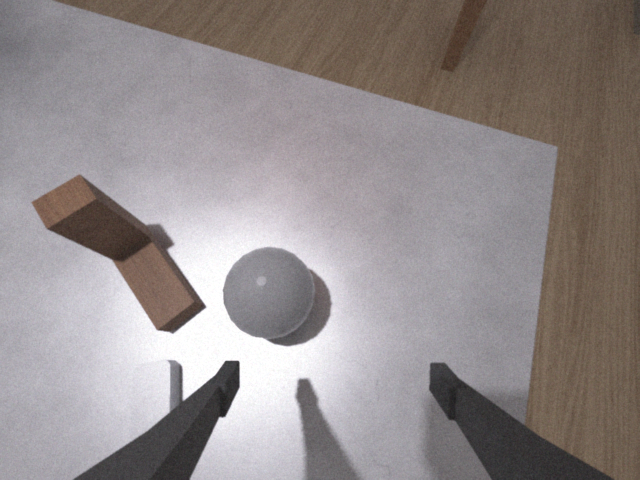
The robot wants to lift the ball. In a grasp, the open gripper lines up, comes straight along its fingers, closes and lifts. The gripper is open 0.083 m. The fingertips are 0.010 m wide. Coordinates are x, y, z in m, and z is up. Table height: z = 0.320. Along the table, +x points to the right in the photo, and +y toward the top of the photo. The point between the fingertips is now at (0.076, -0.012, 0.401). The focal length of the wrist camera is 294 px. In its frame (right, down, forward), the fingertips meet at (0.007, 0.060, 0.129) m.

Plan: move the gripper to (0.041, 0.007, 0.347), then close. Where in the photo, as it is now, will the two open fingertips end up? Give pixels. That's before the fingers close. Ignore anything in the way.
(210, 337) and (341, 339)

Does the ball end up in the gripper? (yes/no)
no
